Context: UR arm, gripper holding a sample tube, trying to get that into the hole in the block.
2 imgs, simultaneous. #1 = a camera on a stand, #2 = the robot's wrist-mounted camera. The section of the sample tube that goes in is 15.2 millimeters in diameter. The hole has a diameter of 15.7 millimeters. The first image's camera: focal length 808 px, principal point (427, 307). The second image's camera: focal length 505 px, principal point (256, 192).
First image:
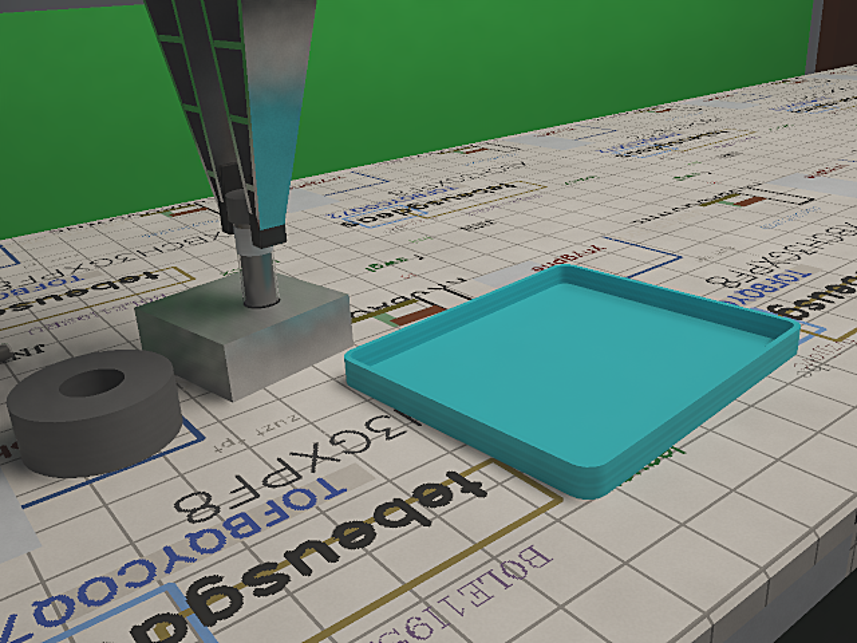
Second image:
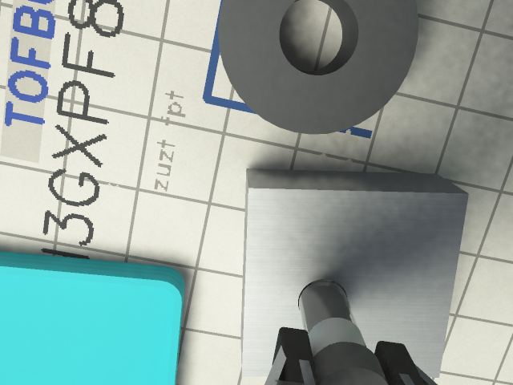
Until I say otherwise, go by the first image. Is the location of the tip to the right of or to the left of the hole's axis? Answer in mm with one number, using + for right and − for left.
-0.1

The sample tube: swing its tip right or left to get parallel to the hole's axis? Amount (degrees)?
1 degree right

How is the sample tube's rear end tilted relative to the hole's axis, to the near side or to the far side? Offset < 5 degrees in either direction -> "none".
none
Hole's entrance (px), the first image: (261, 301)
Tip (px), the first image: (261, 301)
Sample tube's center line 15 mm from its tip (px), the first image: (257, 268)
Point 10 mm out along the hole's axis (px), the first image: (258, 279)
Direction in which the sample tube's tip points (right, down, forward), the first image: [0.03, 0.92, 0.39]
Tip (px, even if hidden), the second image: (322, 301)
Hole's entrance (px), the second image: (322, 301)
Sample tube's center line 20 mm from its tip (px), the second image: (332, 336)
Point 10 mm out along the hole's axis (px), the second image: (328, 318)
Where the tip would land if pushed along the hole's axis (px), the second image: (322, 301)
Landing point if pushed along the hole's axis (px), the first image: (261, 302)

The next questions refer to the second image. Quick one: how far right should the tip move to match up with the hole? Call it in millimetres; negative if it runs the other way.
0.0
